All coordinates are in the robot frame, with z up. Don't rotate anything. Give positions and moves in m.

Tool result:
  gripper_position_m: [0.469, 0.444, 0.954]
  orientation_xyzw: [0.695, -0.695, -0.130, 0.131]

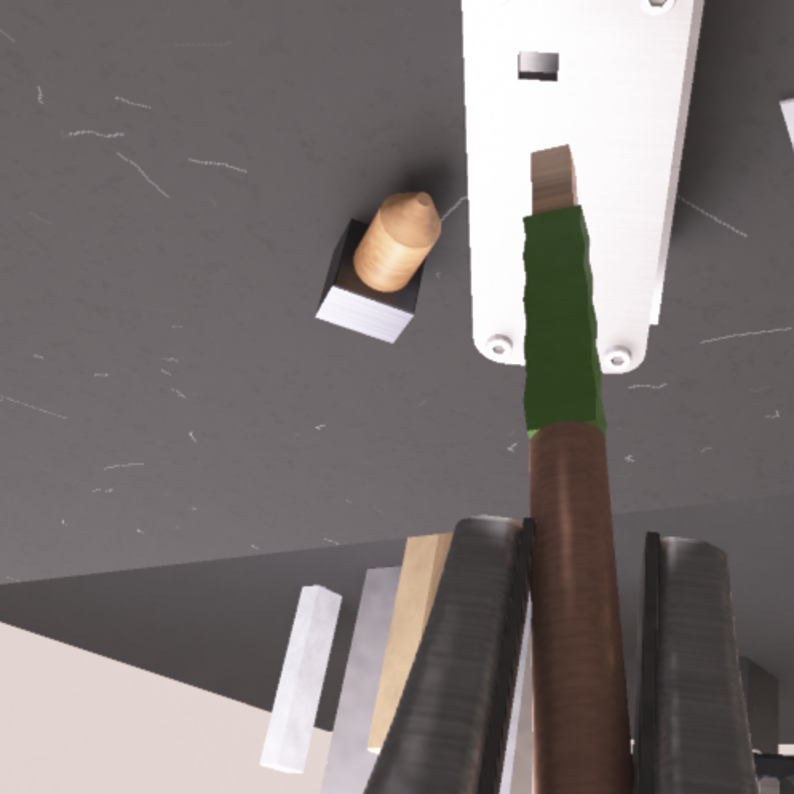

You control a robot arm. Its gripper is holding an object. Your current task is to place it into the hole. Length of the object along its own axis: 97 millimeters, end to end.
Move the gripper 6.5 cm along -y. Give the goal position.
[0.469, 0.379, 0.954]
